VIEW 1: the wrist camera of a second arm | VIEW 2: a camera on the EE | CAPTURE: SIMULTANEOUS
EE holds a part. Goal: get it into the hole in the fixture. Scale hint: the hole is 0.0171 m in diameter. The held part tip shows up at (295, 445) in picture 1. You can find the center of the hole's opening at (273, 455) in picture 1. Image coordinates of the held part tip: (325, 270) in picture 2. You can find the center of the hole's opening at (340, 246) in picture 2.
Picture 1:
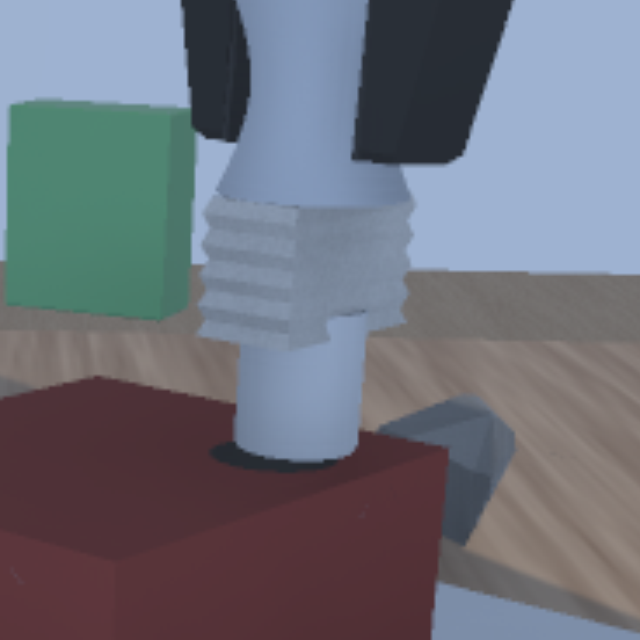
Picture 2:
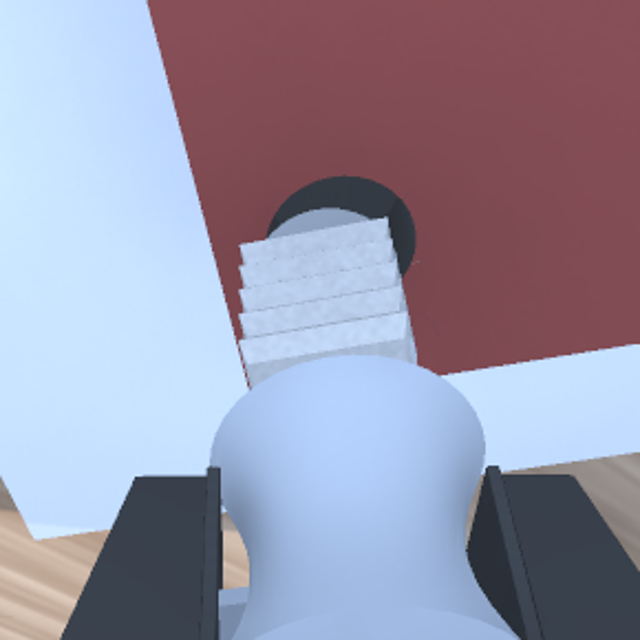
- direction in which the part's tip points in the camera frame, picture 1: [-0.02, 0.94, 0.33]
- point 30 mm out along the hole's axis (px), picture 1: (289, 227)
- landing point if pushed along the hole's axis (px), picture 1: (294, 455)
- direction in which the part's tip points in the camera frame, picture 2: [0.00, -0.69, 0.72]
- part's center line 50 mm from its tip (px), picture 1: (322, 54)
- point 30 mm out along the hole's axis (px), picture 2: (362, 416)
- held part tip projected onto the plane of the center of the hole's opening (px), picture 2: (324, 263)
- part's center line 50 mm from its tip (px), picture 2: (362, 616)
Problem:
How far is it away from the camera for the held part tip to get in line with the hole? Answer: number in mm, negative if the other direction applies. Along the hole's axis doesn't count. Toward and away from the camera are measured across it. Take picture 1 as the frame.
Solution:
-0.4
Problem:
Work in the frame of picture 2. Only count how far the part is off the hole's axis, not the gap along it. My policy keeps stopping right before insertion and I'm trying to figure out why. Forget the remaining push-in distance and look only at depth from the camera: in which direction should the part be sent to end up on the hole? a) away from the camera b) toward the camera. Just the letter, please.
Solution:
b
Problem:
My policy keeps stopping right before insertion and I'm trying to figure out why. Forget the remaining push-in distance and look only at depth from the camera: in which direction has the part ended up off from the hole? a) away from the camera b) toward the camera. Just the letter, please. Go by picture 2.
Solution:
a
